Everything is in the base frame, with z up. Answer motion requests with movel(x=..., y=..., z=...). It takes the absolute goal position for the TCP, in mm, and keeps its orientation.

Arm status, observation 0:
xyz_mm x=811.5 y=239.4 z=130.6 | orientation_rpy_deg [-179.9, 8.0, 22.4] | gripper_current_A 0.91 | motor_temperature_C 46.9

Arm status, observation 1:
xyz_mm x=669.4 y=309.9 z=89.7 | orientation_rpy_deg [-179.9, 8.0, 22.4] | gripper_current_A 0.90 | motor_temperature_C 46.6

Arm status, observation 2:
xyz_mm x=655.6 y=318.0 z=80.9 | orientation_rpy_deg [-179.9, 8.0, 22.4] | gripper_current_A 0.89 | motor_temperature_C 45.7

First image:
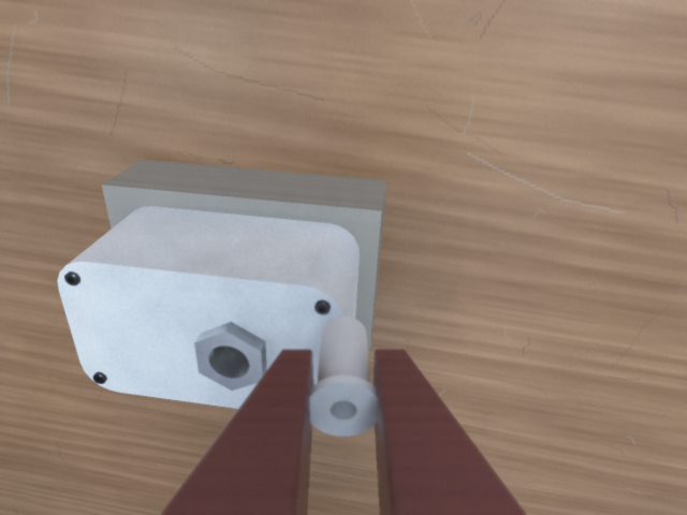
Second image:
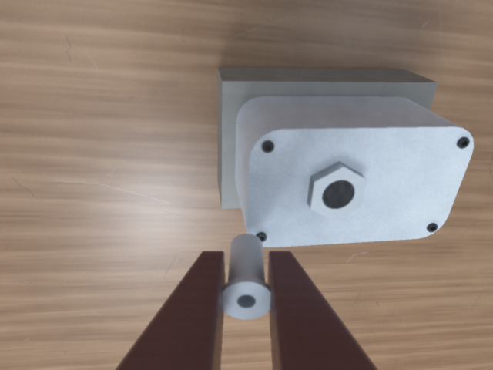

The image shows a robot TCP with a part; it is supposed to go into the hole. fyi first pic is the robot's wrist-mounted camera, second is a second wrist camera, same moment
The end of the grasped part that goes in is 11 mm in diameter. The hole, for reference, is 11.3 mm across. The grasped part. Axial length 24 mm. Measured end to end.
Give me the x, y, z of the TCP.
x=655.6 y=318.0 z=80.9
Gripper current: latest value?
0.89 A
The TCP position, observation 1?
x=669.4 y=309.9 z=89.7
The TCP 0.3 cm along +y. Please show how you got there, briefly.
Now at x=655.6 y=318.0 z=80.9
Move by x=0.0 y=3.0 z=0.0
x: 655.6 + 0.0 = 655.6
y: 318.0 + 3.0 = 321.0
z: 80.9 + 0.0 = 80.9
Final answer: movel(x=655.6, y=321.0, z=80.9)
